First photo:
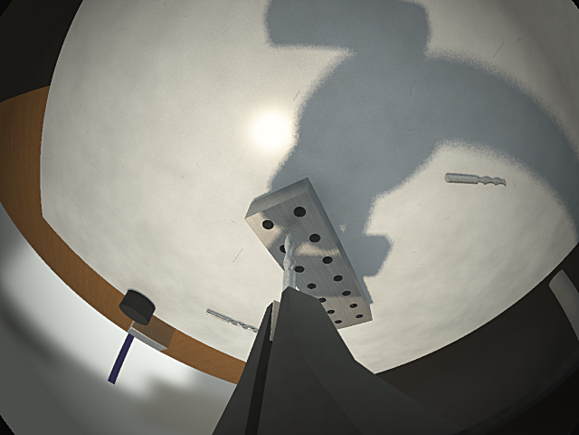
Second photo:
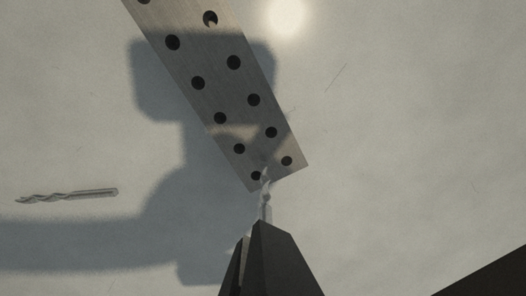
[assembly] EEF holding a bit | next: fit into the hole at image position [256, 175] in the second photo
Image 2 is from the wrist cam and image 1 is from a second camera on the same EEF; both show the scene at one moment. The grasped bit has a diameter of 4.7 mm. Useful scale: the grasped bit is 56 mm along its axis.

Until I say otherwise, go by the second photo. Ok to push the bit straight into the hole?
Not yet. Tilt the bit's back end 4° right and 5° toward the camera, pivoting on its leading end. Move the bit 5.1 mm left and 8.1 mm away from the camera. Then guide it straight in.
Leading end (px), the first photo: [290, 229]
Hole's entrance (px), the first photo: [299, 212]
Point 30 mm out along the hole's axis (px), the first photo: [297, 256]
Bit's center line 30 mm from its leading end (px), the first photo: [289, 271]
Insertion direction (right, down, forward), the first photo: [0.06, -0.55, 0.83]
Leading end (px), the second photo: [265, 163]
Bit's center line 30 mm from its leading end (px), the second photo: [265, 206]
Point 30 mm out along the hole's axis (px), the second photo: [258, 214]
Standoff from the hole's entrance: 2.4 mm
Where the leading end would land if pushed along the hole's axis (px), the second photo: [264, 161]
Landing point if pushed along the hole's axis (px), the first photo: [290, 226]
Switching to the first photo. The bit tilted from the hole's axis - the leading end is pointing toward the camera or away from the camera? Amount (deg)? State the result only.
Away, 5°
